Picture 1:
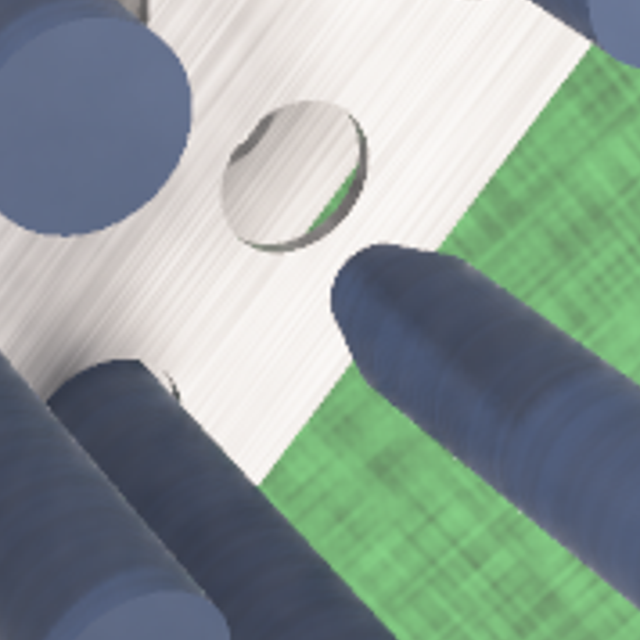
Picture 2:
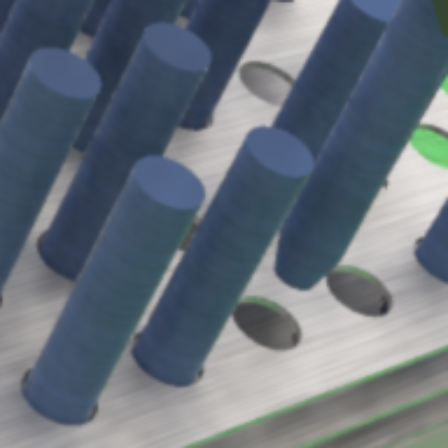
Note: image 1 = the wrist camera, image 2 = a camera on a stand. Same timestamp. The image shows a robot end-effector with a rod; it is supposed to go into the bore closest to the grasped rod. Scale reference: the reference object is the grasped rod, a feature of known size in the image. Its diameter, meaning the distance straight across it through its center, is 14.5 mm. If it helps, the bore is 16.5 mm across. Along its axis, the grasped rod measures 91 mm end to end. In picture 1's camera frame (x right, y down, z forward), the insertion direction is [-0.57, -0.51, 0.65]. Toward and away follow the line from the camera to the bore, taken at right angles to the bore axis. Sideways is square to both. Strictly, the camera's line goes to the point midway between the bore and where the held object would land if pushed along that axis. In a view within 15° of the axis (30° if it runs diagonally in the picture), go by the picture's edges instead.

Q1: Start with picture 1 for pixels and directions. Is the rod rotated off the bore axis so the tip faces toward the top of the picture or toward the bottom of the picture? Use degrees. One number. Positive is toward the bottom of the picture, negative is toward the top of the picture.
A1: 3
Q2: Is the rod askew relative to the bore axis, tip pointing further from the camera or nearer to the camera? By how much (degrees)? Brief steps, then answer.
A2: If it were straight, the rod would be seen about 43° from end-on
It's seen about 40° from end-on
Its rear end leans 43 - 40 = 3° nearer to the camera, so its tip points further from the camera
Answer: further, 3°
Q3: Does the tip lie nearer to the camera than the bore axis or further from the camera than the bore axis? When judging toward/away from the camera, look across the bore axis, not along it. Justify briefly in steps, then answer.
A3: Picture 1: tip at (373, 289), bore at (296, 177)
Picture 2: tip at (293, 276), bore at (266, 323)
Let g be the gap along the axis, d the offset away from picture 1's camera, and s the offset downward in picture 1
s ≈ 3.1 mm
In picture 1 it looks 12.2 mm out along the axis: 0.64 g + 0.77 d - 0.01 s = 12.2
In picture 2 it looks 11.3 mm out along the axis: 0.81 g - 0.32 d - 0.49 s = 11.3
Solving: g = 16.6 mm, d = 2.1 mm
Answer: further
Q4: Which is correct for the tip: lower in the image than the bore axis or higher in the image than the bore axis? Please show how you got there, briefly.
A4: Tip at (373, 289), bore at (296, 177)
Gap along the axis ≈ 16.7 mm
Pushed straight in, it lands at (287, 211)
Its miss has a component of 31.2 px toward the bottom of the picture
Scale that way ≈ 10.14 px/mm
Offset = 31.2 / 10.14 = 3.1 mm
Answer: lower
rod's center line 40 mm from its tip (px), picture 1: (622, 481)
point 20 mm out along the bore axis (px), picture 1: (401, 270)
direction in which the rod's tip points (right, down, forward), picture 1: [-0.57, -0.44, 0.69]
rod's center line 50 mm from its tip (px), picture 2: (396, 85)
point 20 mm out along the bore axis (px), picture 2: (305, 255)
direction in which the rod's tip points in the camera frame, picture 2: [-0.40, 0.73, 0.55]
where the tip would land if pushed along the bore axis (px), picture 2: (261, 332)
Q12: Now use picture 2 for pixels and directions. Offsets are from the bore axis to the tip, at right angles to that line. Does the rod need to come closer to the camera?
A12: No.
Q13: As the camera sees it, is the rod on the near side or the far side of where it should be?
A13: the near side
